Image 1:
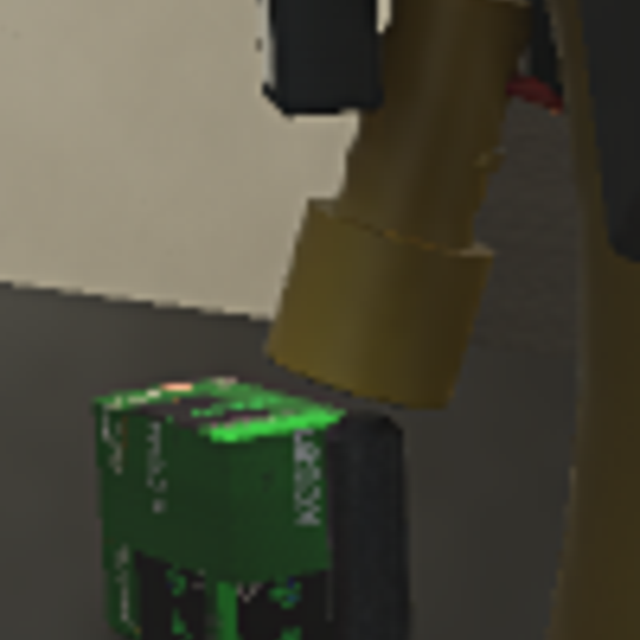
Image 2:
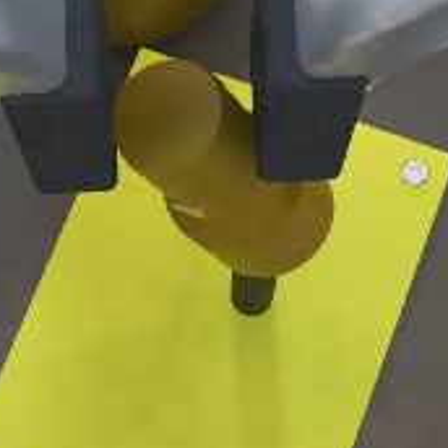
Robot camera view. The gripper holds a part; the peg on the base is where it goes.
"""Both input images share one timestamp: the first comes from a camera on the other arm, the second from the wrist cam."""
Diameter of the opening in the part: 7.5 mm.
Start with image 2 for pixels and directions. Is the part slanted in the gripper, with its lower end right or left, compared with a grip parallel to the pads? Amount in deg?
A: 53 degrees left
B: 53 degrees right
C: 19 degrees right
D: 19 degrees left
C
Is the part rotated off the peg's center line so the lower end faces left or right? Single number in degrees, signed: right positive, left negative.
19
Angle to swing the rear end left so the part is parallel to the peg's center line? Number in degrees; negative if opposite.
-19
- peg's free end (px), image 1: (362, 415)
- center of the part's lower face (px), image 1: (357, 378)
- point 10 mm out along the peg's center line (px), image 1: (356, 299)
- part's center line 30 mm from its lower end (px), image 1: (453, 41)
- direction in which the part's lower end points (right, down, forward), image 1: [-0.24, 0.94, 0.22]
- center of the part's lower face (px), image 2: (267, 212)
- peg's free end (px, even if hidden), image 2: (265, 200)
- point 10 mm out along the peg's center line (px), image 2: (268, 175)
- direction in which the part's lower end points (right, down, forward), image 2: [0.38, 0.27, 0.88]
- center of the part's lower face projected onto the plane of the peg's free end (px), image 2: (266, 218)
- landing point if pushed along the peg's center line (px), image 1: (358, 410)
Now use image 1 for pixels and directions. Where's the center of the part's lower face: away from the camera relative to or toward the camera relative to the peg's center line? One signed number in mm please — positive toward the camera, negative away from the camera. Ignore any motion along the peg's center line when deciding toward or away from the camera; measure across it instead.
-2
